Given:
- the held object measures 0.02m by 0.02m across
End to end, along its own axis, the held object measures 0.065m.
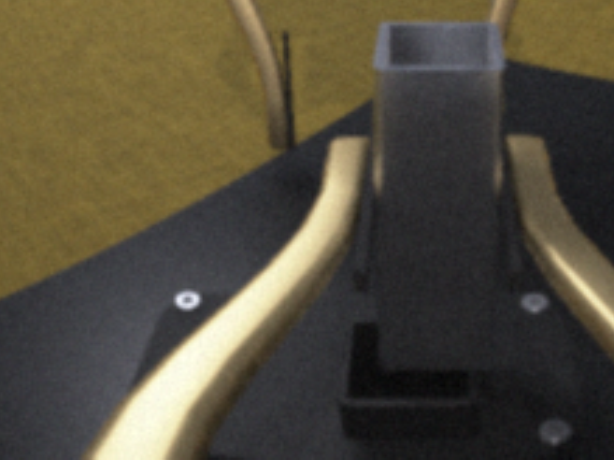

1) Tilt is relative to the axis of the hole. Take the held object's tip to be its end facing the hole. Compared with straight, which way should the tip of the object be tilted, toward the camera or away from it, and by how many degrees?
Away from the camera, 2.5°
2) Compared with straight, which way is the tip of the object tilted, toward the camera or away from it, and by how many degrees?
Toward the camera, 2.5°
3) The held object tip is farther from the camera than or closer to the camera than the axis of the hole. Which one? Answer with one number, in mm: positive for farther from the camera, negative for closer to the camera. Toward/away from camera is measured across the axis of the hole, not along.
+4.7
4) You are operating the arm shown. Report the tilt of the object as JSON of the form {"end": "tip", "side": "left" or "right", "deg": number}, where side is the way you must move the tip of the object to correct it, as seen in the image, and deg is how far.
{"end": "tip", "side": "right", "deg": 3.8}
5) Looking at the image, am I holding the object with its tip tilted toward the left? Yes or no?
Yes
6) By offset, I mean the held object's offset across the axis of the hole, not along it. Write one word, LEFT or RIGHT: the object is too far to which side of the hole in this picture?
RIGHT
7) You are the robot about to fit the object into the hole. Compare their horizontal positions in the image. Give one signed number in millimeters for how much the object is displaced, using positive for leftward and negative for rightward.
-5.3 mm
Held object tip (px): [435, 336]
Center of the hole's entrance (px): [408, 359]
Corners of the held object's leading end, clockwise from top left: [383, 304], [486, 305], [492, 370], [378, 369]
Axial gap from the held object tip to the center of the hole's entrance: 1.2 mm
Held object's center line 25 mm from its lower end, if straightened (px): [427, 243]
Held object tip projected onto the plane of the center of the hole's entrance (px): [435, 341]
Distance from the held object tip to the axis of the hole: 7.0 mm
